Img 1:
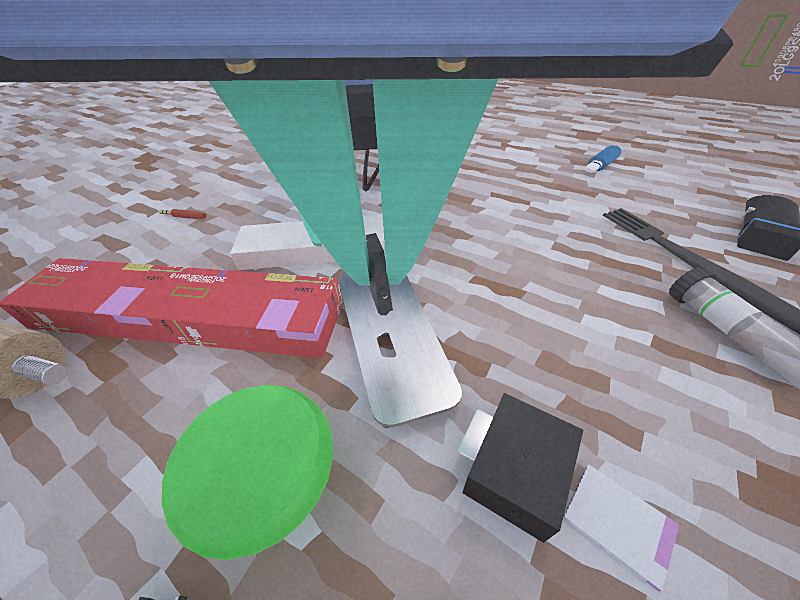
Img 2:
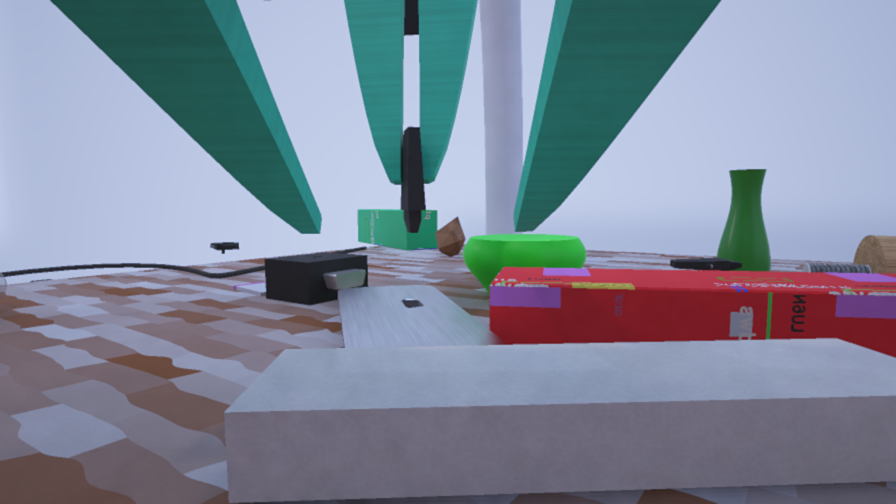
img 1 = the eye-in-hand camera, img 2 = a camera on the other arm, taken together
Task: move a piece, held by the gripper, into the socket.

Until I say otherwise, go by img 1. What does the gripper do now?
It's lined up and straight, so guide it straight in.

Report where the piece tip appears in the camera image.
(381, 309)

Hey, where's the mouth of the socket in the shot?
(385, 345)

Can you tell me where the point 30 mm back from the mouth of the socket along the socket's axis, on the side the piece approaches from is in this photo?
(381, 304)

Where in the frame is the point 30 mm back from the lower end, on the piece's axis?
(376, 257)

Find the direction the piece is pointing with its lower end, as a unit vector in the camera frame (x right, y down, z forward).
[0.03, 0.71, 0.70]

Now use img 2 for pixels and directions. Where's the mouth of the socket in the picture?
(412, 303)

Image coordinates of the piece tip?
(412, 232)

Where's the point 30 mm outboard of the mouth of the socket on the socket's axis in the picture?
(411, 222)

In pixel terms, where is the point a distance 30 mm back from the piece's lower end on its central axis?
(411, 149)

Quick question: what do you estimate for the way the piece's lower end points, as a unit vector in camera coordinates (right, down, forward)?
[0.01, 0.99, 0.11]

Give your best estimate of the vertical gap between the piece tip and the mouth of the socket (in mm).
26.4 mm

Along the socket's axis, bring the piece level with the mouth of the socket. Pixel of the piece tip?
(413, 303)

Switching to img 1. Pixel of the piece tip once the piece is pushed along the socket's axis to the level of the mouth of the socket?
(384, 344)
